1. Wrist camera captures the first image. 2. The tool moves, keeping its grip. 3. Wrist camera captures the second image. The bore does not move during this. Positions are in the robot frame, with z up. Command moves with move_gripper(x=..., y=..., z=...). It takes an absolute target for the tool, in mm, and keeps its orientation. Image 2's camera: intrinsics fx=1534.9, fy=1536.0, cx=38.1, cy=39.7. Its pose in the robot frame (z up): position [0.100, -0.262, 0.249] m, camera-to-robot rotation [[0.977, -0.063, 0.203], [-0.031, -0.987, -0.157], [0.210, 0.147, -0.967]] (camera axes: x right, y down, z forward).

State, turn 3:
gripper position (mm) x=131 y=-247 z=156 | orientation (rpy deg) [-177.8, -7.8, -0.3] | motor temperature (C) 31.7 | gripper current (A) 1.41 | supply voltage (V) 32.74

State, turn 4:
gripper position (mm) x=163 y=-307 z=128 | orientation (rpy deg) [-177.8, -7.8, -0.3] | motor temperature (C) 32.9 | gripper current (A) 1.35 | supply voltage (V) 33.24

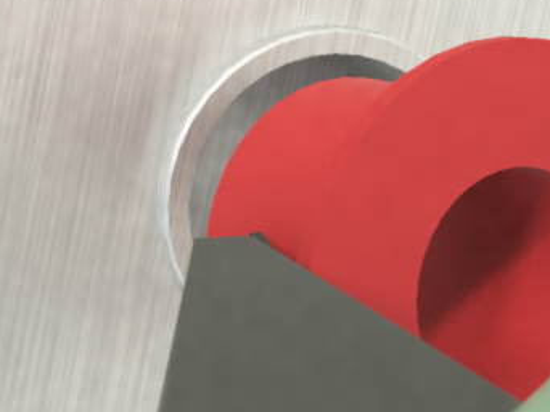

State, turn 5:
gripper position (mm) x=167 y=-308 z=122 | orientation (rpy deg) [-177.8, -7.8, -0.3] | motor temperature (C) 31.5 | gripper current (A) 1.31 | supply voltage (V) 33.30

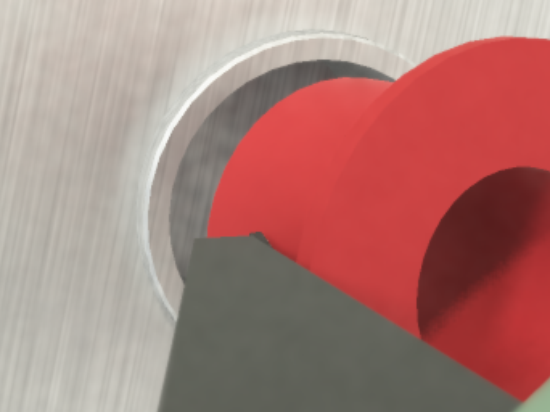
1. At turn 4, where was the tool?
x=163 y=-307 z=128
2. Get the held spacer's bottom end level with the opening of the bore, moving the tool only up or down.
move_gripper(x=167, y=-308, z=112)
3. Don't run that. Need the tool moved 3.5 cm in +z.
move_gripper(x=167, y=-308, z=157)
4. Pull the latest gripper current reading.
1.31 A
